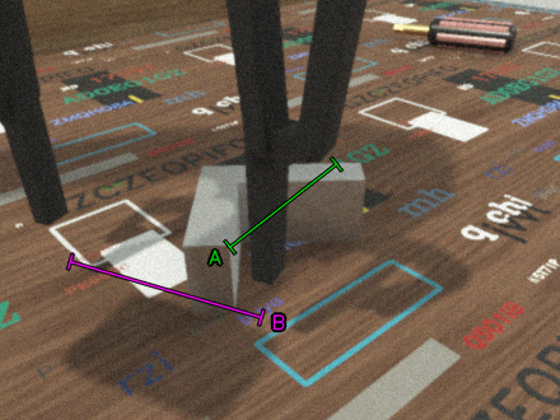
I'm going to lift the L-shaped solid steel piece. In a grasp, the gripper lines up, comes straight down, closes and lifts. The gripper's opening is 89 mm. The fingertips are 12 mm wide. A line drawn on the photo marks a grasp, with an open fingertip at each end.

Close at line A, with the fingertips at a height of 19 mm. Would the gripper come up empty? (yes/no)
yes
